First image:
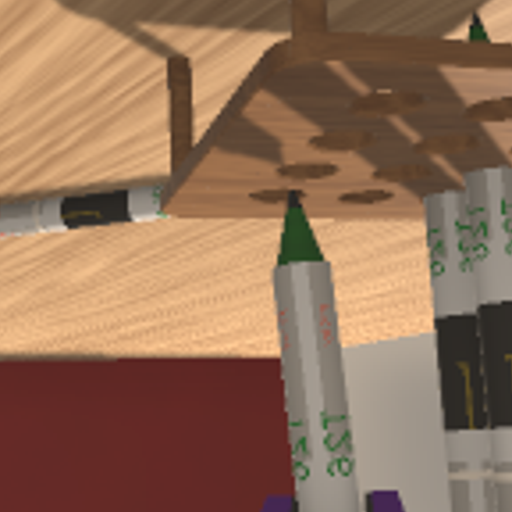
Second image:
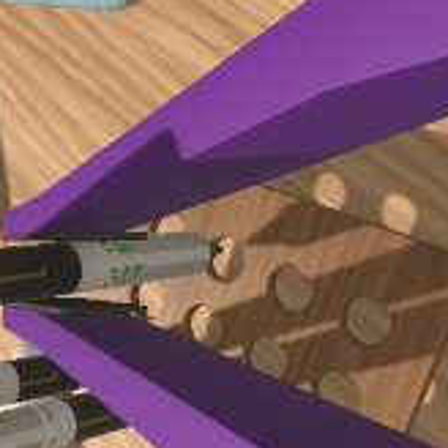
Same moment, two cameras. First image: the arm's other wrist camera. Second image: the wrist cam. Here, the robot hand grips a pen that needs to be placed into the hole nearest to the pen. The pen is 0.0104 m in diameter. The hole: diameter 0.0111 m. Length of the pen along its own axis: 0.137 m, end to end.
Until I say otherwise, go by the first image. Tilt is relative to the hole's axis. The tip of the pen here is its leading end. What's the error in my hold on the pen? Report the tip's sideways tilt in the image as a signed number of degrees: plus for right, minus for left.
-3.0°
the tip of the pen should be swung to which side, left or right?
right
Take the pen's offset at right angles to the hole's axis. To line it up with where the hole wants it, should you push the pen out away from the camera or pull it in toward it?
Push out
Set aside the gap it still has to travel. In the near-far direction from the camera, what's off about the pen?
It's too near the camera.
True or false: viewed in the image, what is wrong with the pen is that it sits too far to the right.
False
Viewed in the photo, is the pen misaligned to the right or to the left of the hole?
Left
